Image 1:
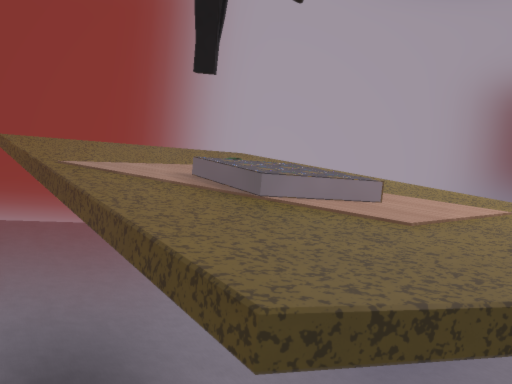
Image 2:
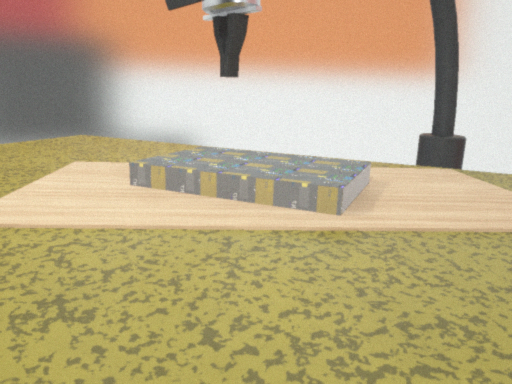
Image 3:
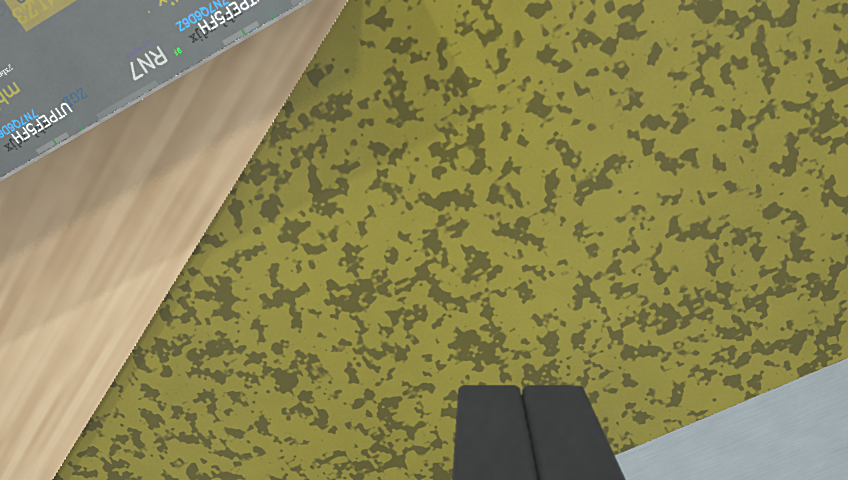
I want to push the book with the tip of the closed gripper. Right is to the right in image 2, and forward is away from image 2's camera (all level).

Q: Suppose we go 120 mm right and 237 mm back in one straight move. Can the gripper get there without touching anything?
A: Yes
